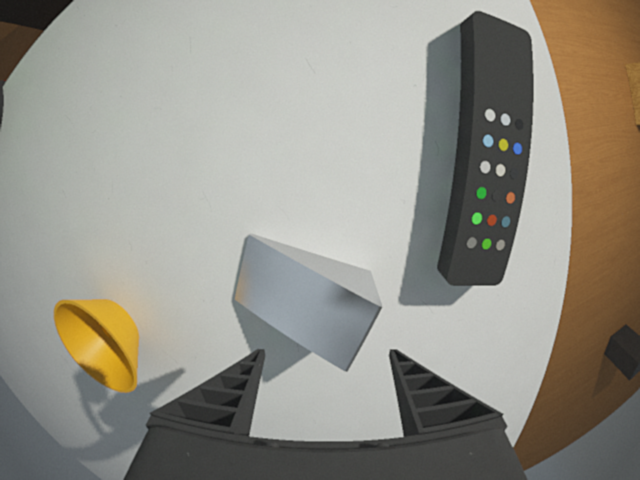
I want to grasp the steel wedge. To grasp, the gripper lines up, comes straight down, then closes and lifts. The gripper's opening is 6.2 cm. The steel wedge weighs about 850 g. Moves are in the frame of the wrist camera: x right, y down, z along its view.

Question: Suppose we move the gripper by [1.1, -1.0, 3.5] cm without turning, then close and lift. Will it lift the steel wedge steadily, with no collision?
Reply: No.
